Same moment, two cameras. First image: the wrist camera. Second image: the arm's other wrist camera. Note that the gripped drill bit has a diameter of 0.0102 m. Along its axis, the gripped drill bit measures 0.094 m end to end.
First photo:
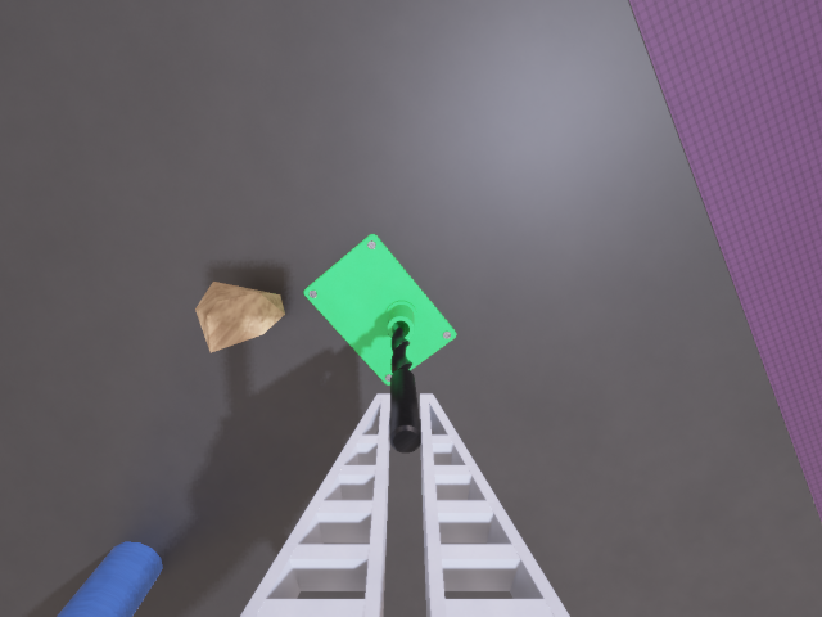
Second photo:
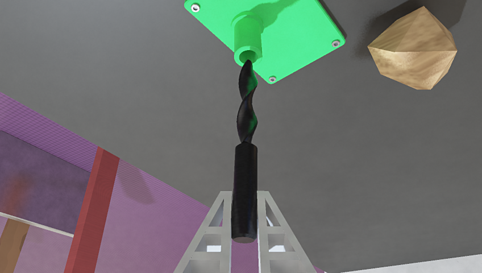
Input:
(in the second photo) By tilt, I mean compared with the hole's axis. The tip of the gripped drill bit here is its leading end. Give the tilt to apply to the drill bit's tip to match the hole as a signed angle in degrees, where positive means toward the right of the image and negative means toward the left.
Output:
-2.7°
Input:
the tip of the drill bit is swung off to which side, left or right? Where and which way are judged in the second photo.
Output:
right
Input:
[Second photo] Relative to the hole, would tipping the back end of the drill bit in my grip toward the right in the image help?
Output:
Yes
